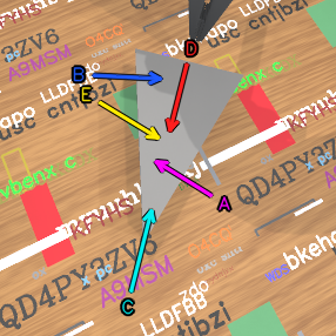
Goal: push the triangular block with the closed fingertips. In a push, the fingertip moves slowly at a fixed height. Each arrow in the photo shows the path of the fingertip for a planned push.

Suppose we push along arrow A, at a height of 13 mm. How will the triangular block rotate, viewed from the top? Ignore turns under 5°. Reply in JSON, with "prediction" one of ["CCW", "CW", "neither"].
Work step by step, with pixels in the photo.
The push goes from (210, 195) to (156, 161).
In the photo, it goes mostly left.
The center of mass is at (171, 127).
The push's line passes below the center of mass.
Pushing left, below the center of mass, turns it clockwise.
Answer: {"prediction": "CW"}
